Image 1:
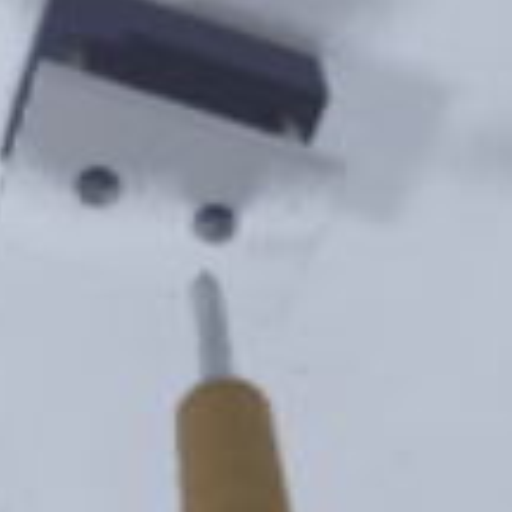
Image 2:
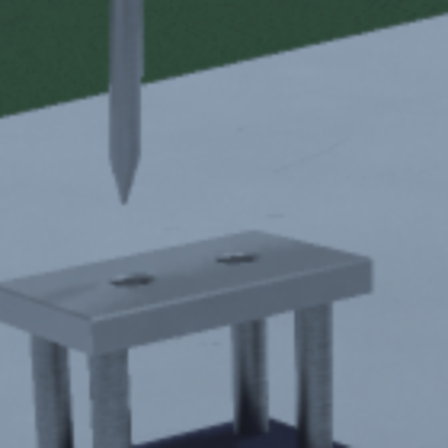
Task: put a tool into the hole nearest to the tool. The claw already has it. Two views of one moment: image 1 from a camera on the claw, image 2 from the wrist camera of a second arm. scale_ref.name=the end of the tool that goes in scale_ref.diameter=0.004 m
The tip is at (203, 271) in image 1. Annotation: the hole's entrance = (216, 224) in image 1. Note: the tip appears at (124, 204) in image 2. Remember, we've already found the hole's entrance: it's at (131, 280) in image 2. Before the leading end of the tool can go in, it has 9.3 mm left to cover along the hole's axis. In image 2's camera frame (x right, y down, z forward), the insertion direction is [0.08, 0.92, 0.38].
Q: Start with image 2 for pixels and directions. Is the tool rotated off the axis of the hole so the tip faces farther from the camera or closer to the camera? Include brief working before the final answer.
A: If it were straight, the tool would be seen about 79° from end-on
It's seen about 75° from end-on
Its back end leans 79 - 75 = 4° closer to the camera, so its tip points farther from the camera
Final answer: Farther
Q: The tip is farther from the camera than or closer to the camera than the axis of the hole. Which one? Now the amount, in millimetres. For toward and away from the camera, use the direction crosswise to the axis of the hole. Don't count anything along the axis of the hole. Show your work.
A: Image 2: tip at (124, 204), hole at (131, 280)
Image 1: tip at (203, 271), hole at (216, 224)
Let g be the gap along the axis, d the offset away from image 2's camera, and s the offset to the right in image 2
s ≈ -0.5 mm
In image 2 it looks 9.7 mm out along the axis: 0.97 g + 0.23 d = 9.7
In image 1 it looks -2.2 mm across the axis (right is positive): -0.84 d - 0.55 s = -2.2
Solving: g = 9.3 mm, d = 2.9 mm
Final answer: 2.9 mm farther
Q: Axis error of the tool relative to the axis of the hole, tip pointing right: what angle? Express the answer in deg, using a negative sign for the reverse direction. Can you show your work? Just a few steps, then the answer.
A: Tip at (124, 204)
20 mm back along its center line: (126, 45)
If it were straight, that would be at (116, 44)
The difference has a component of 9.4 px right
At about 8.07 px/mm, that's 9.4 / 8.07 = 1.2 mm
Its back end leans asin(1.2 / 20) = 3° that way, so its tip points left
Final answer: -3
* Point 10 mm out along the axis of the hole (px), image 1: (219, 258)
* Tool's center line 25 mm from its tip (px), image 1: (214, 354)
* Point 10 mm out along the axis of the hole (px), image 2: (128, 202)
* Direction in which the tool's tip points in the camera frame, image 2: [0.02, 0.89, 0.45]
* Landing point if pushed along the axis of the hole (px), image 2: (127, 274)
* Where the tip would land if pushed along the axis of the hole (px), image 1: (201, 239)
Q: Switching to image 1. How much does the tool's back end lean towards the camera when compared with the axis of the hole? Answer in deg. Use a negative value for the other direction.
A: 5
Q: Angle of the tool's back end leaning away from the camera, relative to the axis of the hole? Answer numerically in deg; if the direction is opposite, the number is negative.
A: -5
